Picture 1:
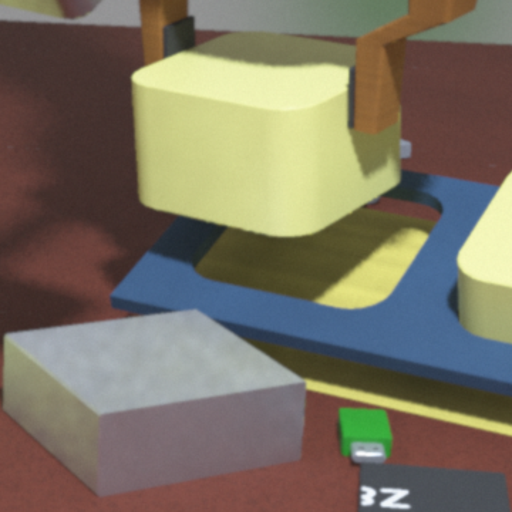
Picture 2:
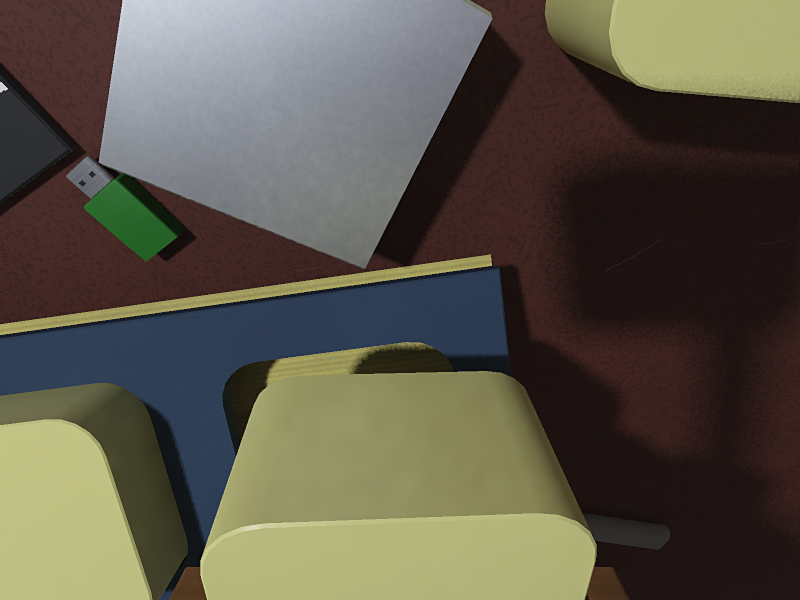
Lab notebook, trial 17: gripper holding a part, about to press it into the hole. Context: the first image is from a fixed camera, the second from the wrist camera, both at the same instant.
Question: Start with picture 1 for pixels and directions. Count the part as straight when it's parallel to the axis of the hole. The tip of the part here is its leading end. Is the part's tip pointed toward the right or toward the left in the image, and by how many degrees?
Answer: Toward the left, 3°
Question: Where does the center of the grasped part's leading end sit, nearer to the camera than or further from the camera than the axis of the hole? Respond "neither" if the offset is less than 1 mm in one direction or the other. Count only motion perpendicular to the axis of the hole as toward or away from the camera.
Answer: further
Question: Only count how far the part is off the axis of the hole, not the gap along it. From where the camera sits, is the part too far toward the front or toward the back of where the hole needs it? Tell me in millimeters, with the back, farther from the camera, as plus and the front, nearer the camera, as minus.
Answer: +3.1 mm
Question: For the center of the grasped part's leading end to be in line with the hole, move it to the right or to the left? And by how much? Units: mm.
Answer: 12.2 mm right
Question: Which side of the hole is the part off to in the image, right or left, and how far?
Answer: Left, 12.2 mm
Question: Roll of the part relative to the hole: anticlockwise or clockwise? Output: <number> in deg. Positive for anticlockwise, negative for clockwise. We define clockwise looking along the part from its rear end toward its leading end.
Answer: -9
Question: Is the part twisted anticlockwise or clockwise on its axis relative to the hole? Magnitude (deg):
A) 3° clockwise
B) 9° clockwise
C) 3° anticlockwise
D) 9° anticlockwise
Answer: B
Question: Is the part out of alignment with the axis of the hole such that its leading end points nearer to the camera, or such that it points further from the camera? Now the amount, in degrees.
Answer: 12° nearer
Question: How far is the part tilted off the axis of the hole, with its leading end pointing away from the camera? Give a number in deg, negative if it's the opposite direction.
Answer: -12
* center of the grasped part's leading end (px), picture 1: (271, 188)
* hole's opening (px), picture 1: (319, 234)
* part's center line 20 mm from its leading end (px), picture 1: (269, 121)
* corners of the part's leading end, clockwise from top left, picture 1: (123, 202), (246, 141), (414, 175), (300, 243)
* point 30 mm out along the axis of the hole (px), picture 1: (311, 144)
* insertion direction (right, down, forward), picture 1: [0.06, 0.81, 0.59]
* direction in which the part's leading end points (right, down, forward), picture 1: [0.02, 0.92, 0.40]
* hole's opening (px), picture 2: (350, 459)
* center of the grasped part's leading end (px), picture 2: (393, 478)
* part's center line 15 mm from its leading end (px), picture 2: (396, 535)
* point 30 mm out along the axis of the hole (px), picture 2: (332, 542)
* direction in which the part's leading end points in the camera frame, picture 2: [-0.05, -0.44, 0.90]
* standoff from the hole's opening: 14.8 mm
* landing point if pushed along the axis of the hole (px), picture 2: (395, 443)
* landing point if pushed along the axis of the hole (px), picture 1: (275, 232)
